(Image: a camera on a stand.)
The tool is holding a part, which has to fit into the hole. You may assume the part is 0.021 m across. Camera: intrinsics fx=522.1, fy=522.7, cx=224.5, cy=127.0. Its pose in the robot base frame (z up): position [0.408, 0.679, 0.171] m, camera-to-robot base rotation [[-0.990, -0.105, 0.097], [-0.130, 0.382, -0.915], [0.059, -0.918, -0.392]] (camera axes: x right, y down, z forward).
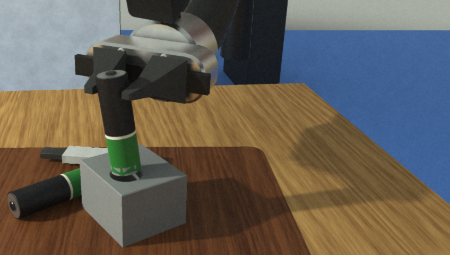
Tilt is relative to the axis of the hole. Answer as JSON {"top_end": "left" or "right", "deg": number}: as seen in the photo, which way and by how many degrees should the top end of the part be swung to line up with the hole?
{"top_end": "right", "deg": 7}
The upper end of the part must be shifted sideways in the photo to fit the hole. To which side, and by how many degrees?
Right, 7°
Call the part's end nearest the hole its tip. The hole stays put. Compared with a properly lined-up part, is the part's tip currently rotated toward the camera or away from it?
The tip is rotated 3° toward the camera.
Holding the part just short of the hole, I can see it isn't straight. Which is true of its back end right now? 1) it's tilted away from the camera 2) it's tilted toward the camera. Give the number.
1
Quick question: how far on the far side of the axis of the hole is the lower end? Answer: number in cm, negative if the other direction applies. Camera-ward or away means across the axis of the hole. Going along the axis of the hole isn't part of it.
0.00
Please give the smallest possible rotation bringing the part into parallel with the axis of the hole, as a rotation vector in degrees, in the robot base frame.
[0, -8, 0]
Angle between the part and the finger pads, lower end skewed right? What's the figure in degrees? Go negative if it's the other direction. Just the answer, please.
8
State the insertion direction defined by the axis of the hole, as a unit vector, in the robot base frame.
[0.00, 0.00, -1.00]
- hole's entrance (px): [126, 173]
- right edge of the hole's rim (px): [141, 173]
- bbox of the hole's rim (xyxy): [111, 166, 141, 181]
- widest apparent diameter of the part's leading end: 30 px
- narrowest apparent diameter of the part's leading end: 12 px
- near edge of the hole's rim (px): [126, 181]
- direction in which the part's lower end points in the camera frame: [0.08, 0.93, 0.37]
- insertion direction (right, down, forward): [-0.06, 0.92, 0.39]
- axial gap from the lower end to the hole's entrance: 0.32 cm
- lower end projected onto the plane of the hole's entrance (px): [126, 173]
